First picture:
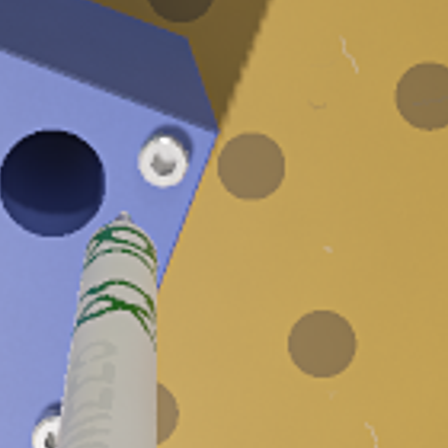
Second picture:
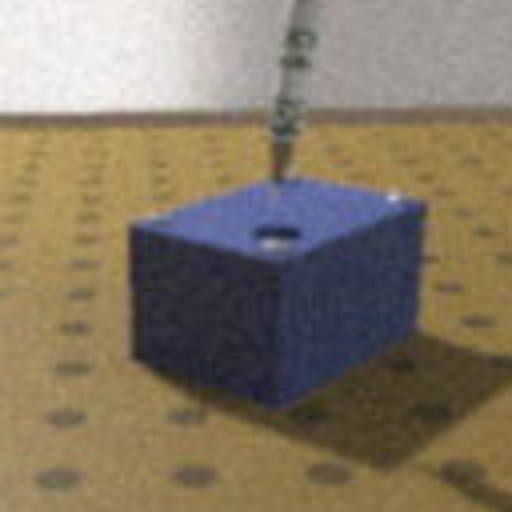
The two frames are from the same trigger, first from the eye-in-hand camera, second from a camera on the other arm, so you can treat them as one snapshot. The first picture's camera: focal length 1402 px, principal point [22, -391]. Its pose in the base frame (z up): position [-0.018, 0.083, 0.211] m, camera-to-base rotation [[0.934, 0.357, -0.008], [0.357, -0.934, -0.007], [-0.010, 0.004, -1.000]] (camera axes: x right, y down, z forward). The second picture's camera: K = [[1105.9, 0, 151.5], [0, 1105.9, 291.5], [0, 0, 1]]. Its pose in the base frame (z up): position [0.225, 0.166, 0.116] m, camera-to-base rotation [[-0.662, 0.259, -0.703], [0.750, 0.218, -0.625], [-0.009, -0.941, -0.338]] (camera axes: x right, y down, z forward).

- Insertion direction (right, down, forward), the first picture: [0.01, 0.00, 1.00]
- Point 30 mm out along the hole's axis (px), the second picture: [281, 111]
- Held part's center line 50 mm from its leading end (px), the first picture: [109, 411]
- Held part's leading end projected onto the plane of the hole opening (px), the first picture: [119, 177]
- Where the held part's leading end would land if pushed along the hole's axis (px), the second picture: [271, 243]
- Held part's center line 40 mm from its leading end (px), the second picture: [301, 28]
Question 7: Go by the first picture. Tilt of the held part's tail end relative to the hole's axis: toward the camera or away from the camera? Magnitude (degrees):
Toward, 7°
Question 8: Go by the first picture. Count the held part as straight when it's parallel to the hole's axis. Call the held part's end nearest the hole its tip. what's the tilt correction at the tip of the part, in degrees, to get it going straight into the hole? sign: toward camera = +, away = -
+7°
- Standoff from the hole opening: 10.4 mm
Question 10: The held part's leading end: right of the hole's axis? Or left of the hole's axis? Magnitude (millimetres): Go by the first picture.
Right, 8.3 mm
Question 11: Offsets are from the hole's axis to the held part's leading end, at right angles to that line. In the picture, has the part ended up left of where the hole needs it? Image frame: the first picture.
No
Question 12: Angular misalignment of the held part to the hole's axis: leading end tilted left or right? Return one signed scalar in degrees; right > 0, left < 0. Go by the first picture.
4
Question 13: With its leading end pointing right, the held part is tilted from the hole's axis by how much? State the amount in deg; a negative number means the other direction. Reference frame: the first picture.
4
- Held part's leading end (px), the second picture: [273, 200]
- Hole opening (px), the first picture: [52, 183]
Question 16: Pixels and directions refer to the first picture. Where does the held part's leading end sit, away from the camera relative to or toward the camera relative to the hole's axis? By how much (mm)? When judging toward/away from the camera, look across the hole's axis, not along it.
0.0 mm
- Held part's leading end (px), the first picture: [124, 214]
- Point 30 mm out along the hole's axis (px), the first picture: [55, 304]
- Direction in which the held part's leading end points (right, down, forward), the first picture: [0.10, 0.11, 0.99]
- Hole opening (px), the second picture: [277, 233]
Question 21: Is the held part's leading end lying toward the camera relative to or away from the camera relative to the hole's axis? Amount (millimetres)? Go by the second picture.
Toward, 8.2 mm
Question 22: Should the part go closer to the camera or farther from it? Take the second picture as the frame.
Farther
